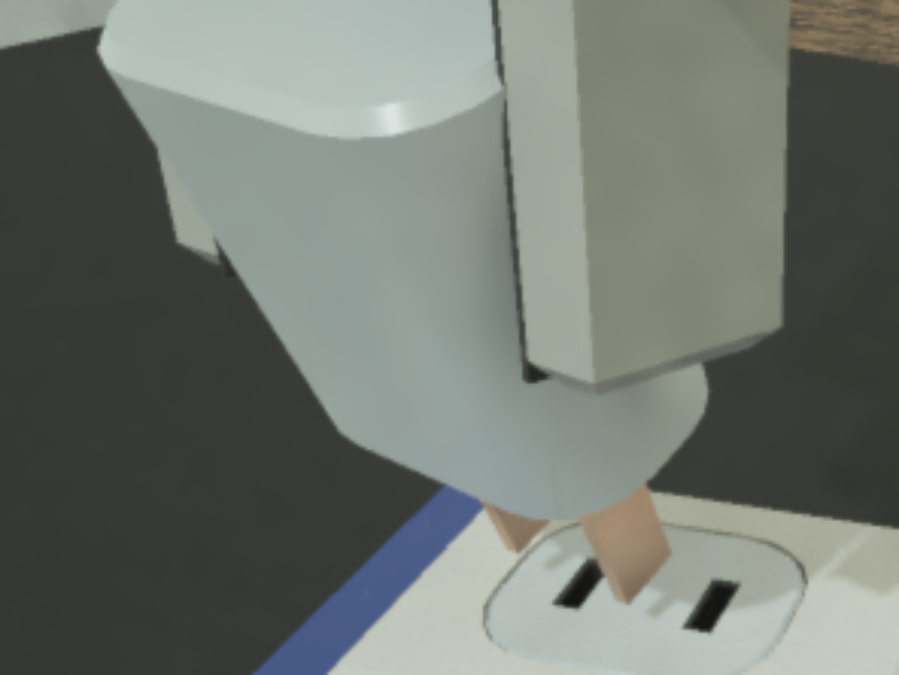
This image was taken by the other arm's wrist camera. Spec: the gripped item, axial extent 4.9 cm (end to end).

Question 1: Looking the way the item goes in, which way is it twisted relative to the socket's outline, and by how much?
Clockwise, 17°
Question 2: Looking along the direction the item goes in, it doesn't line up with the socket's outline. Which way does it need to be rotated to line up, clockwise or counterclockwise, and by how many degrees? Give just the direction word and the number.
counterclockwise 17
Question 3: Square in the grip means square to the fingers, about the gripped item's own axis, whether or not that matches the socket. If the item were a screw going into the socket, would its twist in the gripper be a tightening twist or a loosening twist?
It would be a loosening twist of 3 degrees.
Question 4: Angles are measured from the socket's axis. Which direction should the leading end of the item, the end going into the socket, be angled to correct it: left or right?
left
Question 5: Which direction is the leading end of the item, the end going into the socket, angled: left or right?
right
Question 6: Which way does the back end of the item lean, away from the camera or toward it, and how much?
Toward the camera, 13 degrees.
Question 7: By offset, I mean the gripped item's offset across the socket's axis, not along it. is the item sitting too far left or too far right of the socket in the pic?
too far left
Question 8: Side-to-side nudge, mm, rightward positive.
4.4 mm
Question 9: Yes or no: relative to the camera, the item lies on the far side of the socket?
Yes
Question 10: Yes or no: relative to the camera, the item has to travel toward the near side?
Yes
